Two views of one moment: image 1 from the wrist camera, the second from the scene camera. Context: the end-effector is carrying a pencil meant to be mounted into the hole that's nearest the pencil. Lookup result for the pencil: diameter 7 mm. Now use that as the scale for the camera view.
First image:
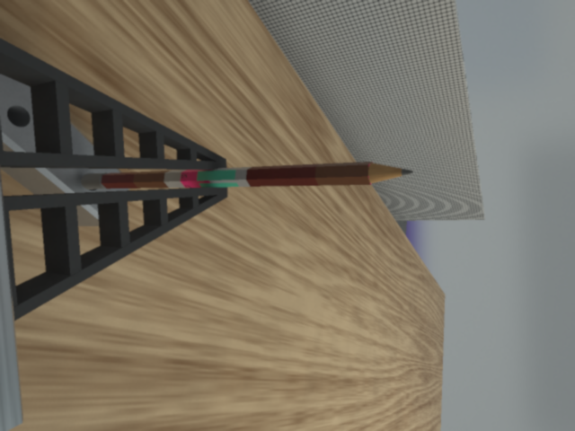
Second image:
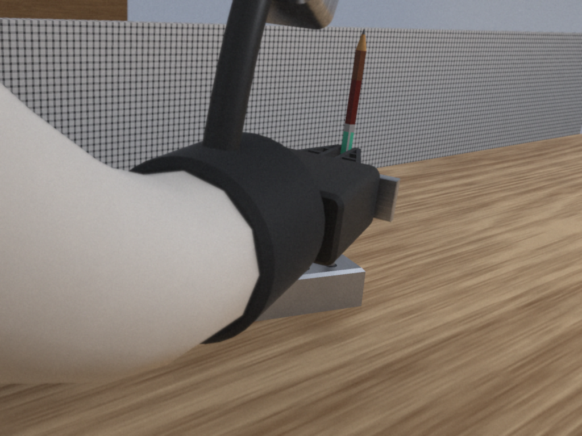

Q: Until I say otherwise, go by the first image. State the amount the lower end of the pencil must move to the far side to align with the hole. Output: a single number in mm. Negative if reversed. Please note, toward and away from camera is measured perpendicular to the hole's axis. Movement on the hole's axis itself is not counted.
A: 3
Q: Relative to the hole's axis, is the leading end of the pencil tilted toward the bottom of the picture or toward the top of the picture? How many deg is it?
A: Up, 2°
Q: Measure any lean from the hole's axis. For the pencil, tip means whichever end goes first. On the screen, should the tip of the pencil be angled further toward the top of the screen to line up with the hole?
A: No
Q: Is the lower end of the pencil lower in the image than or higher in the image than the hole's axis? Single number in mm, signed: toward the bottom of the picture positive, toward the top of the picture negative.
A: 0
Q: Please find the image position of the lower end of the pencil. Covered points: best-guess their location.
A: (86, 181)
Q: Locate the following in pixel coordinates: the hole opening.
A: (92, 181)
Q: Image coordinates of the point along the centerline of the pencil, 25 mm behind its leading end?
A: (124, 180)
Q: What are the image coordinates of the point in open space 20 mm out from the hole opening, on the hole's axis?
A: (120, 179)
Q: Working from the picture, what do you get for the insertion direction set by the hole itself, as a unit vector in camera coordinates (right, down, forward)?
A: [-0.87, 0.02, 0.49]
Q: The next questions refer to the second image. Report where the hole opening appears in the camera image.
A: (330, 264)
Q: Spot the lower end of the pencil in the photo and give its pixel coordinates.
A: (328, 264)
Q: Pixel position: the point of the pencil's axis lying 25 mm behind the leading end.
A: (334, 227)
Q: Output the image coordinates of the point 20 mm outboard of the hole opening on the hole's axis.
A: (333, 234)
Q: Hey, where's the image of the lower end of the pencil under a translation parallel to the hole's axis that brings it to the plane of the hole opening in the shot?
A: (328, 266)
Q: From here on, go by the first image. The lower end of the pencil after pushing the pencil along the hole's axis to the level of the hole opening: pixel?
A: (85, 181)
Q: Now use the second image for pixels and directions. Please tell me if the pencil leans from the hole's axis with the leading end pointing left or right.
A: Left
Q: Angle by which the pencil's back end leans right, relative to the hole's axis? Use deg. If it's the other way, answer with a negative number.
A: 2
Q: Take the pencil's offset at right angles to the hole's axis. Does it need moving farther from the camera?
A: Yes.
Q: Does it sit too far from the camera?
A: No.
